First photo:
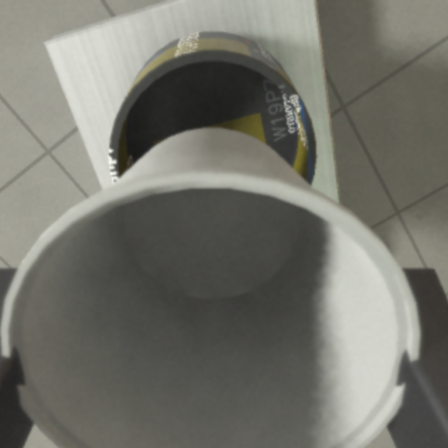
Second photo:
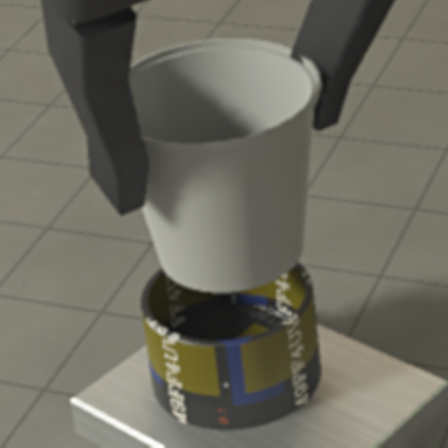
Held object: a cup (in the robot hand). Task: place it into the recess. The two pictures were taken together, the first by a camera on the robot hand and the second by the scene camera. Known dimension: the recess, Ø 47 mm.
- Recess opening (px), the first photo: (212, 166)
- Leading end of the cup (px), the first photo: (211, 222)
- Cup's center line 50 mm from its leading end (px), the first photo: (209, 363)
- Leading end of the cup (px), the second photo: (231, 249)
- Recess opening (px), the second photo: (226, 292)
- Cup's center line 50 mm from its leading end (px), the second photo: (211, 96)
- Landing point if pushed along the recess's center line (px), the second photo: (238, 302)
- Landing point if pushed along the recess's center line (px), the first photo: (211, 192)
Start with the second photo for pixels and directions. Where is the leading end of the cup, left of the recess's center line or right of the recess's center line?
Right
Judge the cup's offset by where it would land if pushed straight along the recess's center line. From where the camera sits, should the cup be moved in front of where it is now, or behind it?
behind
